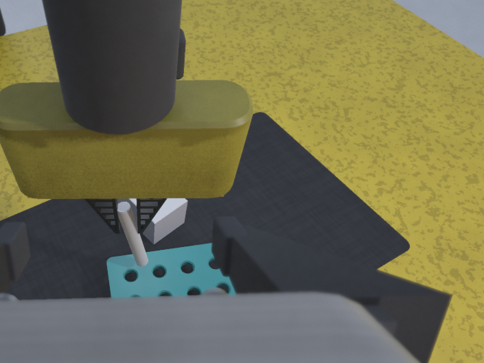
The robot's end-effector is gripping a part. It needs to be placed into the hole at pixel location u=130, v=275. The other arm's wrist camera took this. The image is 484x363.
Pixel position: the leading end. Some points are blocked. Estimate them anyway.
[142, 261]
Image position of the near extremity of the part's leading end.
[142, 266]
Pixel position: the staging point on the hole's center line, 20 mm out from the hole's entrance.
[130, 264]
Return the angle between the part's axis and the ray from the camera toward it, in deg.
33.4
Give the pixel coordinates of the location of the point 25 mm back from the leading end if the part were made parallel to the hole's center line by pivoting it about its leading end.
[142, 246]
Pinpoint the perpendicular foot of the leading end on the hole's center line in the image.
[130, 270]
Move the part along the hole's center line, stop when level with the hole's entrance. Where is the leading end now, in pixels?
[142, 266]
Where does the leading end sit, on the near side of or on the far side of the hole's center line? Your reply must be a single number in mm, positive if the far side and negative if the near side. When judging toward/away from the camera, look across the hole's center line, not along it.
8.8
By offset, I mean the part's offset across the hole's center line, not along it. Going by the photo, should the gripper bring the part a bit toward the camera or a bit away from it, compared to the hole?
A bit toward the camera, 8.8 mm.
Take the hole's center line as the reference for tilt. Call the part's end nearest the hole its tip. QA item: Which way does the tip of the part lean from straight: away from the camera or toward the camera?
The tip leans 2.8° toward the camera.
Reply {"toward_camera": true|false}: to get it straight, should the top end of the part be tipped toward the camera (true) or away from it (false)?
{"toward_camera": true}
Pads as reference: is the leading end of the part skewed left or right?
right
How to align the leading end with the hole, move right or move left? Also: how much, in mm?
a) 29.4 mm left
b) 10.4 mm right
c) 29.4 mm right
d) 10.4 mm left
d
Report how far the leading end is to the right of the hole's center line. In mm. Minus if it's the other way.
10.4
